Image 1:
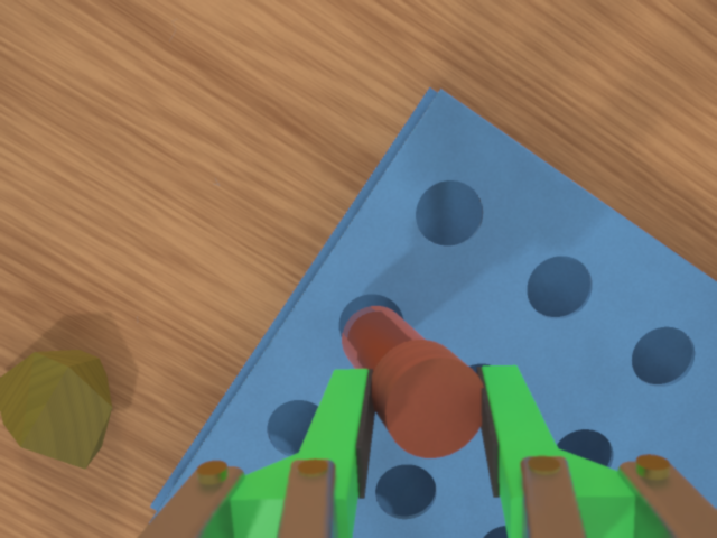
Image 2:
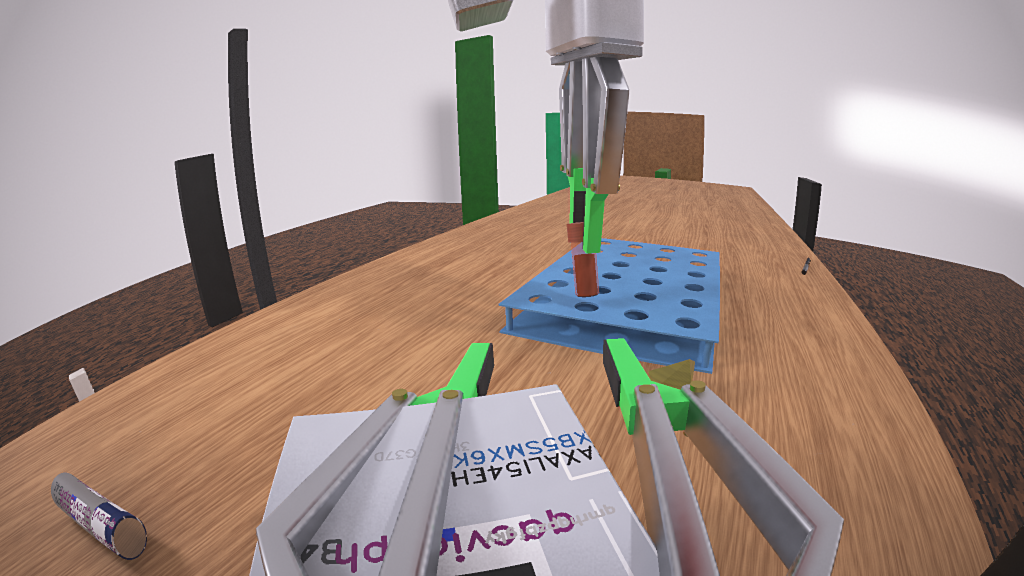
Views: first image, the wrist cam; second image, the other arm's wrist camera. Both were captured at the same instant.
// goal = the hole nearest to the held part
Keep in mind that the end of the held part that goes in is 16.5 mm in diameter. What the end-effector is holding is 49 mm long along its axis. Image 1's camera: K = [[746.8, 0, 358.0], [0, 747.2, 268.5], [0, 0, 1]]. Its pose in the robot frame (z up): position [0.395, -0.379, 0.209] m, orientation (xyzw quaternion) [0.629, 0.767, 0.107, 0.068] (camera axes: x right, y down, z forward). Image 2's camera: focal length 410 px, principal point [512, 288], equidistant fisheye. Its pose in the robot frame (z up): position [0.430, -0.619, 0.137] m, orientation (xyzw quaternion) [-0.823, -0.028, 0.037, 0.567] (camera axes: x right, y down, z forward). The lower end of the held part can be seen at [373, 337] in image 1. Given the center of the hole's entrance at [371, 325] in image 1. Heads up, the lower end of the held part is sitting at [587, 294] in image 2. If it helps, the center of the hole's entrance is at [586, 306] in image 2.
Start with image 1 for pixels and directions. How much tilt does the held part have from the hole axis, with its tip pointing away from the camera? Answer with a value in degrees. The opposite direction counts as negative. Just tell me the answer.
2

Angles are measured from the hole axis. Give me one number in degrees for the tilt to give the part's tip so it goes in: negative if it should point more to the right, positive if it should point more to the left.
-11°

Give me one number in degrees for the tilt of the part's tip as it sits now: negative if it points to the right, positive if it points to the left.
+11°
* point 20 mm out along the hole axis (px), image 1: [375, 352]
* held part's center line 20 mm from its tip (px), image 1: [394, 361]
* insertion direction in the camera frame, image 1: [-0.03, -0.25, 0.97]
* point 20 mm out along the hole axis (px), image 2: [587, 279]
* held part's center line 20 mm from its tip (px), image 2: [585, 266]
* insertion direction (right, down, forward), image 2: [0.03, 0.93, 0.35]
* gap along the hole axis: 8.8 mm
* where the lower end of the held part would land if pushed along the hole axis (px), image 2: [586, 306]
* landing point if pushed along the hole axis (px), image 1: [371, 325]
